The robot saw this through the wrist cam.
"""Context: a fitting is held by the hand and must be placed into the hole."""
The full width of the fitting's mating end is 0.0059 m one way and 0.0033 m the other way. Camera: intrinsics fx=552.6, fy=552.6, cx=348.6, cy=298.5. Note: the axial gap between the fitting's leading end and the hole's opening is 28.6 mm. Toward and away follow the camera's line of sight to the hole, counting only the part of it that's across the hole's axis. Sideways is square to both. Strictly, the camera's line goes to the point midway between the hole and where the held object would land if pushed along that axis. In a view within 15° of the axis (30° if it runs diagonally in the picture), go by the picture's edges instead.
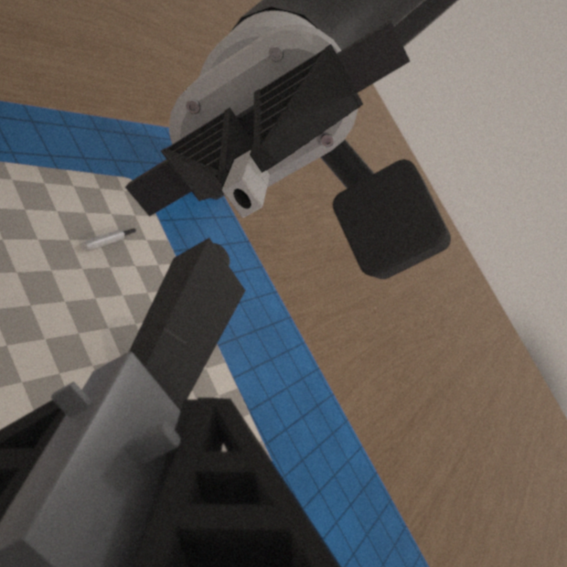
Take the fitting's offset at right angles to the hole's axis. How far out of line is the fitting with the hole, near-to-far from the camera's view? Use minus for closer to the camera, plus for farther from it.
+1.0 mm

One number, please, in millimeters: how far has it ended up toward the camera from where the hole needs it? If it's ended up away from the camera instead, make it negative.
-1.0 mm

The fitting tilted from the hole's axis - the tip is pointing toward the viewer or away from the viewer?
away

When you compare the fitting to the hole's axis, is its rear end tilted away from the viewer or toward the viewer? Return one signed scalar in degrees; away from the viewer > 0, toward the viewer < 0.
-10

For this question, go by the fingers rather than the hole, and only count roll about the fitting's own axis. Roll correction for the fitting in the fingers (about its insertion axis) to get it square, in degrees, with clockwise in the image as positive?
30°

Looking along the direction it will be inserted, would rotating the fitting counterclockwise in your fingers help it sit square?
No
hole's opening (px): (242, 198)
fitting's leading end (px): (220, 253)
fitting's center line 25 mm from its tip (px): (198, 298)
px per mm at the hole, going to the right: 4.0
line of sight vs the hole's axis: 24 degrees
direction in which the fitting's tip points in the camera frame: [-0.06, -0.38, 0.92]
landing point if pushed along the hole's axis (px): (238, 201)
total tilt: 10 degrees
